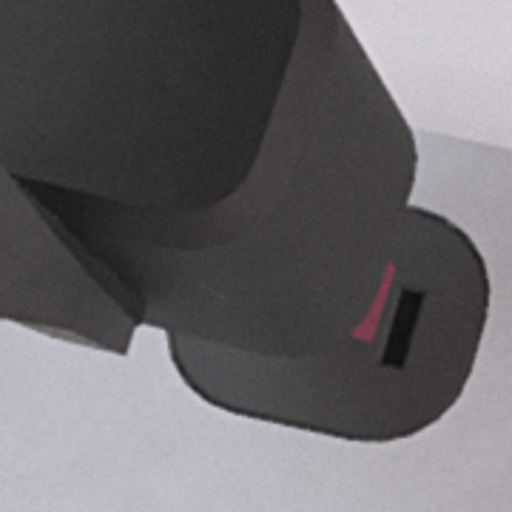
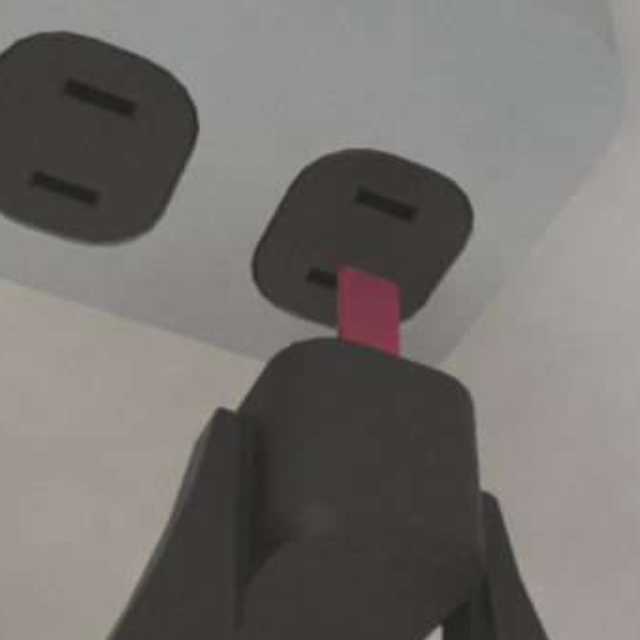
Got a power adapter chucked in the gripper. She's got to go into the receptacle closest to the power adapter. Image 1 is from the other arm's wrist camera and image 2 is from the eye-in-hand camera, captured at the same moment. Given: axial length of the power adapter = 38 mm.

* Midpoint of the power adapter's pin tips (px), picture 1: (299, 285)
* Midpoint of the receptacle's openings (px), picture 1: (328, 309)
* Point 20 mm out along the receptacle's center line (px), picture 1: (246, 210)
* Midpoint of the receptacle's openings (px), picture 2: (360, 247)
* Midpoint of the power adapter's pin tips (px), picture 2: (341, 315)
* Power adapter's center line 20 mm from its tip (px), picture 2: (339, 461)
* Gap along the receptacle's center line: 10.2 mm
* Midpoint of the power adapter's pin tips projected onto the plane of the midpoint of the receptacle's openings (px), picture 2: (341, 250)
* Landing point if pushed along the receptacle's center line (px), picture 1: (338, 331)

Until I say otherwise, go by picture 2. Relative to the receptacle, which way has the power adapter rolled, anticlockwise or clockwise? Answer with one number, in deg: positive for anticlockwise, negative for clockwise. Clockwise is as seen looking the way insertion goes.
-1

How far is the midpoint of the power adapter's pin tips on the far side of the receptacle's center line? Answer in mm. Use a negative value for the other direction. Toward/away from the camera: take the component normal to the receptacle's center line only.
0.5

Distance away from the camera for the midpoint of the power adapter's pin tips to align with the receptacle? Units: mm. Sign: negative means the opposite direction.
-0.5

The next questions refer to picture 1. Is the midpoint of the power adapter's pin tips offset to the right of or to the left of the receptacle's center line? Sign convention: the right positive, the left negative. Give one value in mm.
0.9

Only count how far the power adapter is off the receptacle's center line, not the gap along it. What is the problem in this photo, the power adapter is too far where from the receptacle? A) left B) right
B
